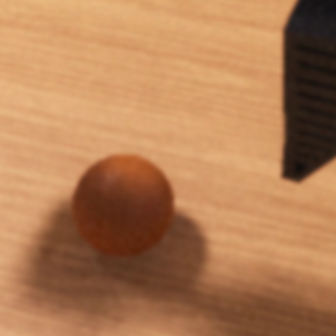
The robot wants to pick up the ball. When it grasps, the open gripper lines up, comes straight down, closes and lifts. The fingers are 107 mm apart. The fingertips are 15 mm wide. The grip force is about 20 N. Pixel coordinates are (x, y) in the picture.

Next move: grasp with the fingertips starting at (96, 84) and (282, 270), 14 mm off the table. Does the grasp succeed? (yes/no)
no
